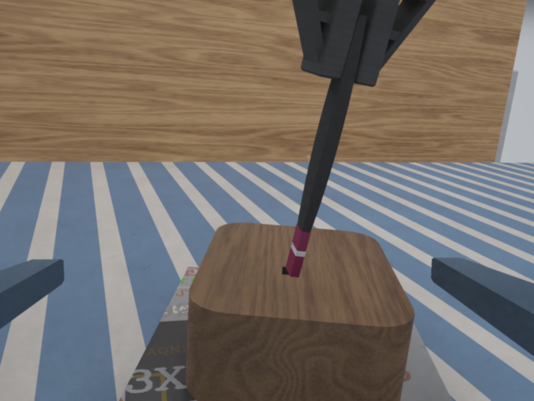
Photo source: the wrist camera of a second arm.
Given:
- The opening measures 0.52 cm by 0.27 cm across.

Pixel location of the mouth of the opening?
(287, 270)

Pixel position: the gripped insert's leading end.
(292, 272)

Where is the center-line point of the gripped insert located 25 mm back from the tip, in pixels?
(318, 171)

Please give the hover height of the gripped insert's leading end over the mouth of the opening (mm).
4.5

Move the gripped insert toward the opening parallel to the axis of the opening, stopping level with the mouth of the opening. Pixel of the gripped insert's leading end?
(290, 289)

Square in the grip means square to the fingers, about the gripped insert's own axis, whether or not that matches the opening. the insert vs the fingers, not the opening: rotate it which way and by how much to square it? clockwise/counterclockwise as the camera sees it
counterclockwise, 13°

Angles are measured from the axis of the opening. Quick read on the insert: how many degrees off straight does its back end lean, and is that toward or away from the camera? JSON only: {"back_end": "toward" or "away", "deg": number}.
{"back_end": "toward", "deg": 3}

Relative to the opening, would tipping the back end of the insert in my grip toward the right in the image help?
No

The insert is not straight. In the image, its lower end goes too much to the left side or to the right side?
left

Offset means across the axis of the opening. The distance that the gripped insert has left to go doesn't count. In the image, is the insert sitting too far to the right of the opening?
Yes

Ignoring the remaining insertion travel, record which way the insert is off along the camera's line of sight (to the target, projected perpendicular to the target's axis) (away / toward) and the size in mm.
Toward, 11.1 mm
